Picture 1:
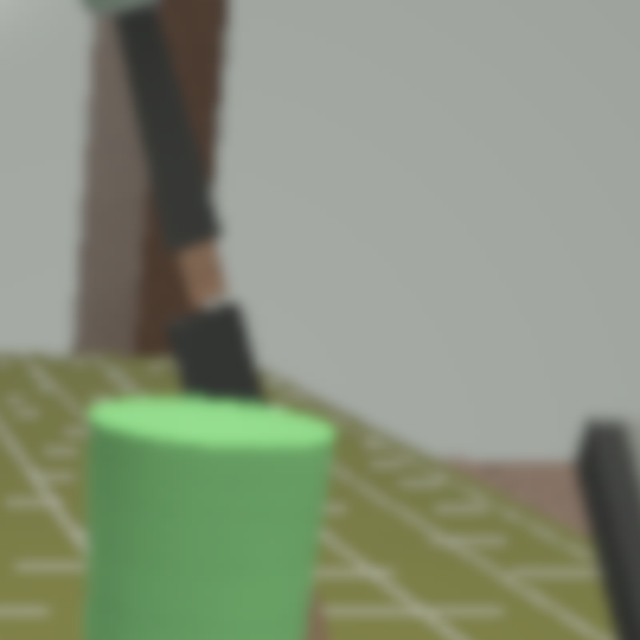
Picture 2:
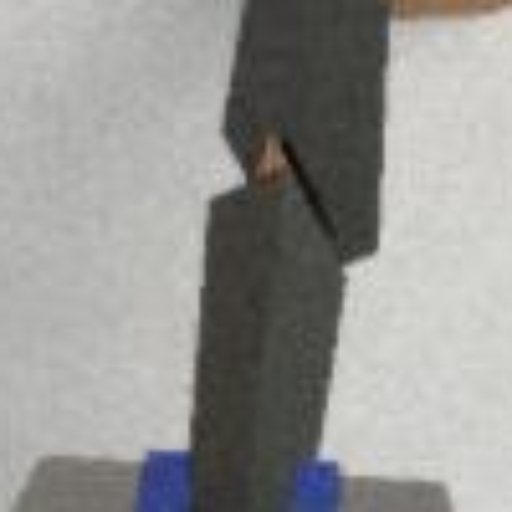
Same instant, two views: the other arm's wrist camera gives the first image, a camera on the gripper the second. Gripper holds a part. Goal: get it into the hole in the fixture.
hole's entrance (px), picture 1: [202, 314]
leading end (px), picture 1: [209, 300]
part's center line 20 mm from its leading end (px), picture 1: [172, 156]
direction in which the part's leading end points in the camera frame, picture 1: [0.27, 0.90, 0.36]
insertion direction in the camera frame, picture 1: [0.27, 0.90, 0.36]
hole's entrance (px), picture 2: [300, 192]
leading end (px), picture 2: [284, 178]
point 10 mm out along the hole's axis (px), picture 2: [291, 267]
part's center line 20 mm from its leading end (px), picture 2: [265, 338]
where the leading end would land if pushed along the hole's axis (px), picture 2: [286, 168]
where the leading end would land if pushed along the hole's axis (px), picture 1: [212, 310]

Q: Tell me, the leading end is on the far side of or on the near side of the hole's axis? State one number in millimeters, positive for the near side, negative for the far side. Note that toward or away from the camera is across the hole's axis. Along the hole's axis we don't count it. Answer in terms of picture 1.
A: -0.7
